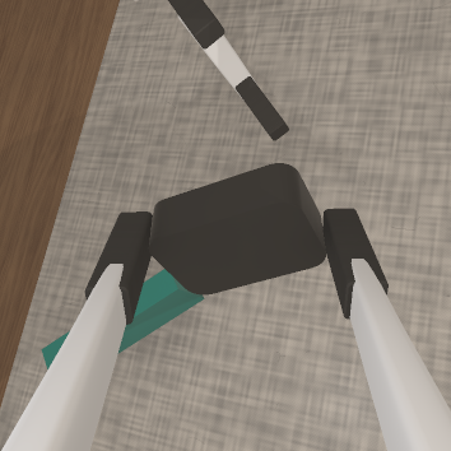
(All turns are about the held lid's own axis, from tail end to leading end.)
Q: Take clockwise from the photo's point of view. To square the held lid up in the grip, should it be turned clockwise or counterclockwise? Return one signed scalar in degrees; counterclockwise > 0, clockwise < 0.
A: -24
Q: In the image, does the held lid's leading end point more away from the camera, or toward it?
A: Away
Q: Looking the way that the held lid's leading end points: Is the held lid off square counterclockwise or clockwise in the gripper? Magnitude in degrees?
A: Counterclockwise, 24°
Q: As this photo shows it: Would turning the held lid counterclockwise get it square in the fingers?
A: No
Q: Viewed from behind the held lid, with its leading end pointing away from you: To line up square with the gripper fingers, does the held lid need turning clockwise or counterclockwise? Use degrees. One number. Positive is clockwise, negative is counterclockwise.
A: 24
